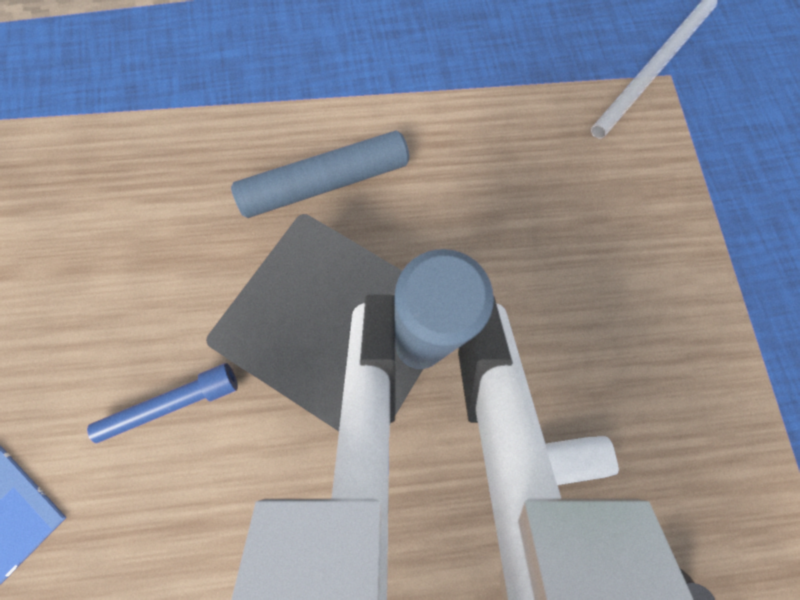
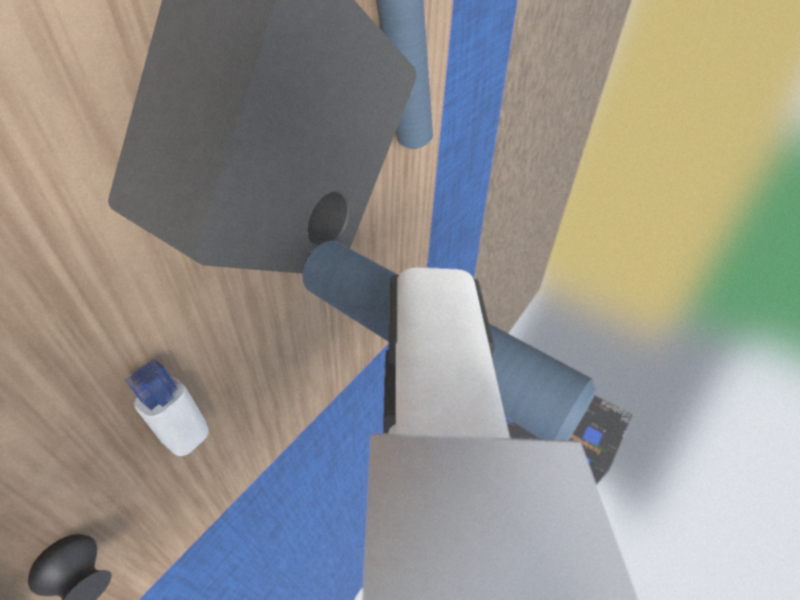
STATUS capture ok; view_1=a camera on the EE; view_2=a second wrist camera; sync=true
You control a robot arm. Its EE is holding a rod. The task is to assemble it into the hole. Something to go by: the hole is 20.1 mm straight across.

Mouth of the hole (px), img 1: [395, 318]
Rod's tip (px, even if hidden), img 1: [420, 344]
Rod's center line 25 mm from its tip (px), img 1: [424, 336]
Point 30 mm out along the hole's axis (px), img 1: [398, 297]
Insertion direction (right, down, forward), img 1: [-0.03, 0.27, 0.96]
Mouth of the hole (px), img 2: [329, 220]
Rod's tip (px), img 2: [320, 264]
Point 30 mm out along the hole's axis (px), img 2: [400, 254]
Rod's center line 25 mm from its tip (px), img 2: [375, 297]
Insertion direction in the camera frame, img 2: [-0.81, -0.43, 0.40]
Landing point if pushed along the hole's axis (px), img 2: [305, 257]
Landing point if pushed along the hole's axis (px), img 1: [418, 347]
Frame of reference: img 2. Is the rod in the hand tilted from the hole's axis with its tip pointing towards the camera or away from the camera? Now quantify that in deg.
4.7° away
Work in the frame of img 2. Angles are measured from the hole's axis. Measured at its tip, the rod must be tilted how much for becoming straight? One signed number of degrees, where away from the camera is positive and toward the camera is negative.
-4.7°
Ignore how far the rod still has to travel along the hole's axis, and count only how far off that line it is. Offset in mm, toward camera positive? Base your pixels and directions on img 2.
3 mm
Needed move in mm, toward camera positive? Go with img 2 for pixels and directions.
-3 mm
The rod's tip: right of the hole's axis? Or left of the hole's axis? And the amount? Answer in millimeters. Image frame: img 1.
9 mm right
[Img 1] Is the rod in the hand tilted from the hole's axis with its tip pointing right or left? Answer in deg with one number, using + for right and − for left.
1.9
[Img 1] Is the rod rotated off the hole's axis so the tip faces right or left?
Right
